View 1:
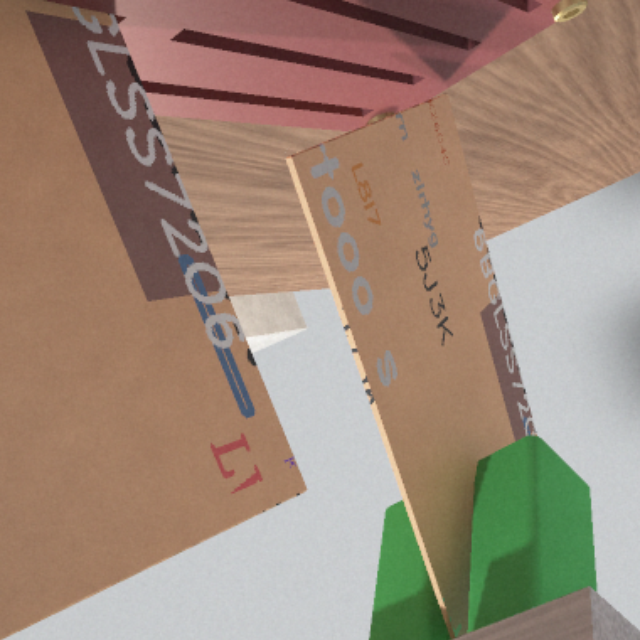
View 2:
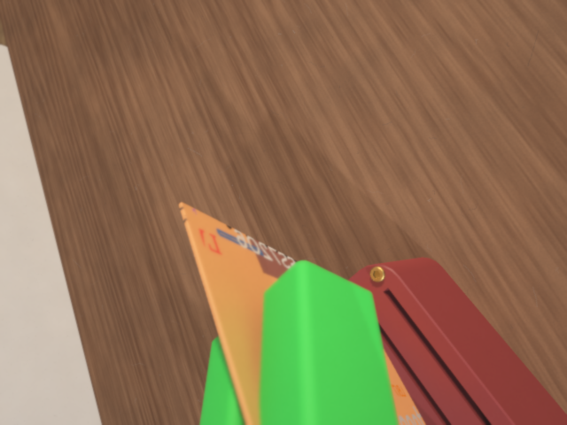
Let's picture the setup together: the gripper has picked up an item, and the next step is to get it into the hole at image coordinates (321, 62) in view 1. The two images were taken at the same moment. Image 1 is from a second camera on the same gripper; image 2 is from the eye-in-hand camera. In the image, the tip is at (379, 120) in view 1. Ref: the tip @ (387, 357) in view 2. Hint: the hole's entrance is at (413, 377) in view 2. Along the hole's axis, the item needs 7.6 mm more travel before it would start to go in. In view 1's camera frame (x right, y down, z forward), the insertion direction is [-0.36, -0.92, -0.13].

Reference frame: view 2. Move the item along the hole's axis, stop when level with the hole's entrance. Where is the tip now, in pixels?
(395, 352)
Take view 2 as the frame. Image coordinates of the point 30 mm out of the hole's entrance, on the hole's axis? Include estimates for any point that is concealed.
(379, 407)
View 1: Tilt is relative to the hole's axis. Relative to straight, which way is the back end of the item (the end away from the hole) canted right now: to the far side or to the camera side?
Far side
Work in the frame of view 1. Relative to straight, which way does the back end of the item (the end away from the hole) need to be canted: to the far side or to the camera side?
Camera side
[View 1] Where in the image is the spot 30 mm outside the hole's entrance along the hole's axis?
(401, 273)
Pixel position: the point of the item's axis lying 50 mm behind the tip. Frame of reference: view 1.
(470, 428)
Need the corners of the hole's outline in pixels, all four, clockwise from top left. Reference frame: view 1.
(169, 40), (183, 28), (425, 77), (413, 85)
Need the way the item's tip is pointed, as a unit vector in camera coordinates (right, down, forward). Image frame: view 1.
[-0.29, -0.86, -0.42]
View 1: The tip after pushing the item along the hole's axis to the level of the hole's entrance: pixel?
(360, 68)
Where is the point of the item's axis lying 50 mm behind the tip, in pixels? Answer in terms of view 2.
(316, 341)
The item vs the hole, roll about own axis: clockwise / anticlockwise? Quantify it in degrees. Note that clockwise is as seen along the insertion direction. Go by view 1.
Clockwise, 2°
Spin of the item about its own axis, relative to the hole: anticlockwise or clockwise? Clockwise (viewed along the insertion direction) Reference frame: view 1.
Clockwise
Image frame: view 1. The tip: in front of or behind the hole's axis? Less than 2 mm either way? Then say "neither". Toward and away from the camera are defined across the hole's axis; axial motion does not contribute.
Behind
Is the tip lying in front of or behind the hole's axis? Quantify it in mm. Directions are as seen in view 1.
Behind, 8.2 mm
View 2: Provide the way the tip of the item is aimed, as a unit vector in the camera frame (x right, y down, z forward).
[0.53, 0.35, 0.77]
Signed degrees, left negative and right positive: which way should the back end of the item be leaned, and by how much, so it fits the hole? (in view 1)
+4°
